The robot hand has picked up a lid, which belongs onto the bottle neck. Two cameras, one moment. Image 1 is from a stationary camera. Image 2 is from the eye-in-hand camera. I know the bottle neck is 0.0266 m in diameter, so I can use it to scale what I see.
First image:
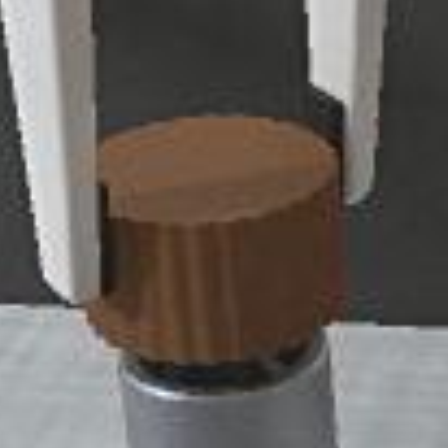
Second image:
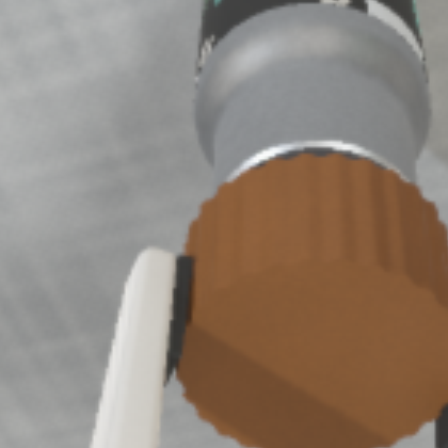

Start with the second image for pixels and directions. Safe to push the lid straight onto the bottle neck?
Yes. It's lined up and straight, so guide it straight on.
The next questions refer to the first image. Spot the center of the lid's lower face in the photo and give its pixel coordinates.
[217, 302]
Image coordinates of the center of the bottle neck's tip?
[223, 346]
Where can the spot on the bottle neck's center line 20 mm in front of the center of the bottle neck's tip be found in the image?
[208, 200]
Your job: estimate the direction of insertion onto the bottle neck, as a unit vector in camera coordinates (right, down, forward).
[0.03, 0.85, 0.53]
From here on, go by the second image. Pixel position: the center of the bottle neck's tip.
[316, 229]
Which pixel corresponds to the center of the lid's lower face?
[317, 259]
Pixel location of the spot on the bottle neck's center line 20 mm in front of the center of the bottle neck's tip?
[319, 341]
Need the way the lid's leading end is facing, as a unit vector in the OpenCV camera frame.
[0.00, -0.54, 0.84]
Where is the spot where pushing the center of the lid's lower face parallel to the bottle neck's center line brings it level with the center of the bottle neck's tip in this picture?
[316, 228]
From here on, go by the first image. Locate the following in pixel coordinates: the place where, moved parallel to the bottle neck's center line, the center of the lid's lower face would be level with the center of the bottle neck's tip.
[221, 346]
